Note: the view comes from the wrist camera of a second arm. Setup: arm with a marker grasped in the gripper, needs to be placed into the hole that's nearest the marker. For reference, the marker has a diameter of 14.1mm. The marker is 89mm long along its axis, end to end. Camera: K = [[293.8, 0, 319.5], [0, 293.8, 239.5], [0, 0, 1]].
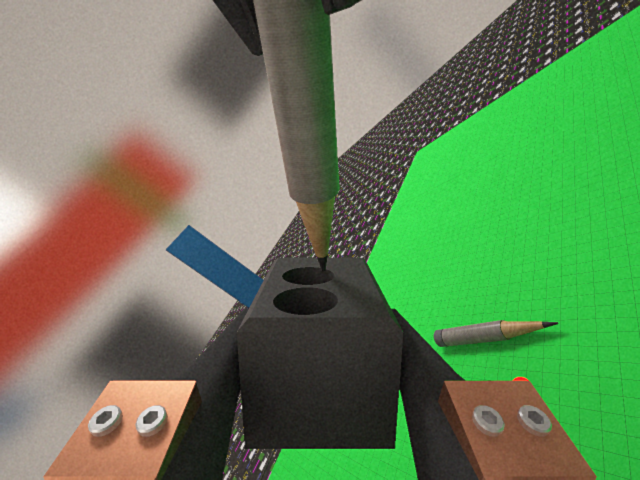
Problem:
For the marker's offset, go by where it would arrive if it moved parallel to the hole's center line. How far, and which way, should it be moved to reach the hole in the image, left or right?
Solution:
5.3 mm left
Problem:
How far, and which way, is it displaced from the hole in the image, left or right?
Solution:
5.3 mm right
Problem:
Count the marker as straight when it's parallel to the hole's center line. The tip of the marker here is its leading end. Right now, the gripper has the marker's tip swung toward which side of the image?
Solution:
Right
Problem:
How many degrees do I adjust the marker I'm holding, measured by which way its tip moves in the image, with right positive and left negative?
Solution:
-5.5°
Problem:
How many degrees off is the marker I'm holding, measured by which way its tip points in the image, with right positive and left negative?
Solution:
5.5°
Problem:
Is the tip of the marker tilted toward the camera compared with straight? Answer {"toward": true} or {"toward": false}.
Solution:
{"toward": false}
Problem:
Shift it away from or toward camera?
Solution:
Toward
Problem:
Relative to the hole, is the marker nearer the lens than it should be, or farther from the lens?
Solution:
Farther
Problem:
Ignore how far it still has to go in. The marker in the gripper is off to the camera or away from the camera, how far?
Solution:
Away from the camera, 2.1 mm.
